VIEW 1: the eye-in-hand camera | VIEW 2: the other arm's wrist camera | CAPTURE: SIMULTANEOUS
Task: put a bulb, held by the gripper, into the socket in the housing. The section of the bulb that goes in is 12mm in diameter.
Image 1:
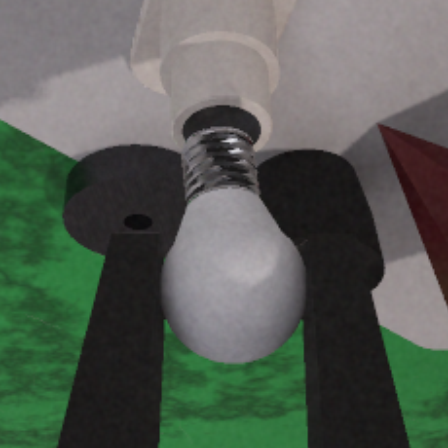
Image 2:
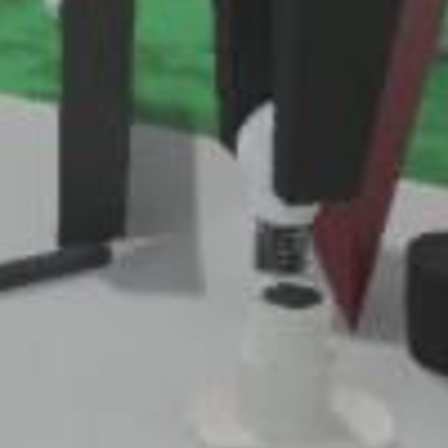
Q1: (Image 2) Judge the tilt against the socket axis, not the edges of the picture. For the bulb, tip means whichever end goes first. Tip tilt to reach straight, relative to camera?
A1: 5° away from the camera.

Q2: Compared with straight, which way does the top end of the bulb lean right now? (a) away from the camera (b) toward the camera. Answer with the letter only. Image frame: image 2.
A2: a

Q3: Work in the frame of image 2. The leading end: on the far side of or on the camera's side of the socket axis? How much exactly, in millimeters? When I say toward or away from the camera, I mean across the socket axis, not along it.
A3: 2.7 mm to the camera's side

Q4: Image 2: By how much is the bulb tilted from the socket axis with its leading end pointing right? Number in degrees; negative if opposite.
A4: -1
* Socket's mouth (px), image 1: [221, 131]
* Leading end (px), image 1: [217, 147]
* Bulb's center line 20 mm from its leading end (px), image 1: [229, 255]
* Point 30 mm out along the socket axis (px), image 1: [226, 284]
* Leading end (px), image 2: [278, 270]
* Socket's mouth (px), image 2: [292, 295]
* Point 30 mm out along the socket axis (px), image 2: [304, 163]
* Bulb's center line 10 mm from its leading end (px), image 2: [283, 224]
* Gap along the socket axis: 6.8 mm
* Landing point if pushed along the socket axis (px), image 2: [276, 299]
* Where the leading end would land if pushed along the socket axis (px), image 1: [216, 115]

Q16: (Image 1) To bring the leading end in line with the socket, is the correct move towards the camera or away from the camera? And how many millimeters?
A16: 4.3 mm away

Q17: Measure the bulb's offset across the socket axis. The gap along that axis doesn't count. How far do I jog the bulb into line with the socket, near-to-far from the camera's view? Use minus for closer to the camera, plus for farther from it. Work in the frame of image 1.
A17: +4.3 mm

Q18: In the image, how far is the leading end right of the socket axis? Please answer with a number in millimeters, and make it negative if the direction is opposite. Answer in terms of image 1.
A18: -0.9

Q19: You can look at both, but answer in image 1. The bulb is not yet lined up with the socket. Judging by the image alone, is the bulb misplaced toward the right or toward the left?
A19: Toward the left

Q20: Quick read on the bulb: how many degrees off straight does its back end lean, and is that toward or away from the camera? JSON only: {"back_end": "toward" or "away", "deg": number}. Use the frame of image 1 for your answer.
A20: {"back_end": "away", "deg": 3}
